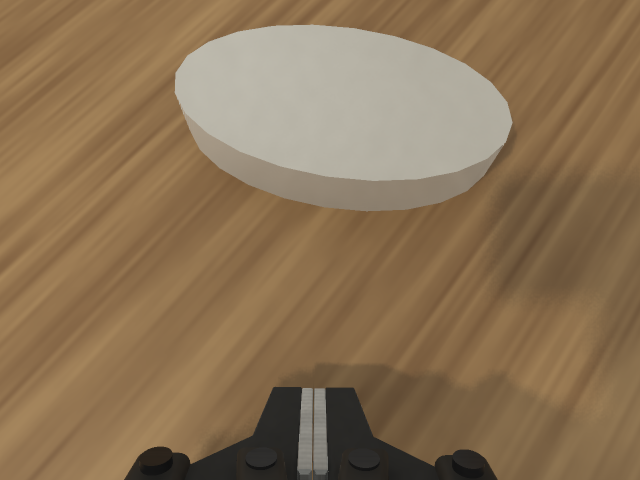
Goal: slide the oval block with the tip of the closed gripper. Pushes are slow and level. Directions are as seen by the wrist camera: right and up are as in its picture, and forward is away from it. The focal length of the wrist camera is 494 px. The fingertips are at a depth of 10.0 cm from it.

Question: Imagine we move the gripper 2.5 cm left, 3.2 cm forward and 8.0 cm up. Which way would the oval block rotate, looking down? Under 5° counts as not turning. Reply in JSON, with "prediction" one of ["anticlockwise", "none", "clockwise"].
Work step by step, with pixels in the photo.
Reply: The push goes from (313, 436) to (219, 89).
In the photo, it goes mostly up.
The center of mass is at (339, 117). Projected to the push's height, it's at (340, 108).
The push's line passes left of the center of mass.
Pushing up, left of the center of mass, turns it clockwise.
Answer: {"prediction": "clockwise"}
